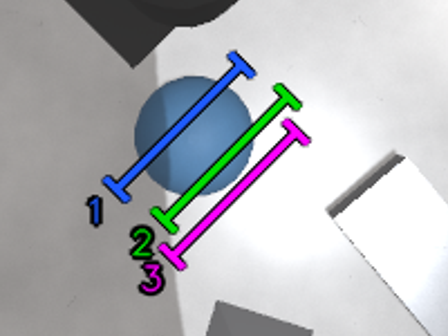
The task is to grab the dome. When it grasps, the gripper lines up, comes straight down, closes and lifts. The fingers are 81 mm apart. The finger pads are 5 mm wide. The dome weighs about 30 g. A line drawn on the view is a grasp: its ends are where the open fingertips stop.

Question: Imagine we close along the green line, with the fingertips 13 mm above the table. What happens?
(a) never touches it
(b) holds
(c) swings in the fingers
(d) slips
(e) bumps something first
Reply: d
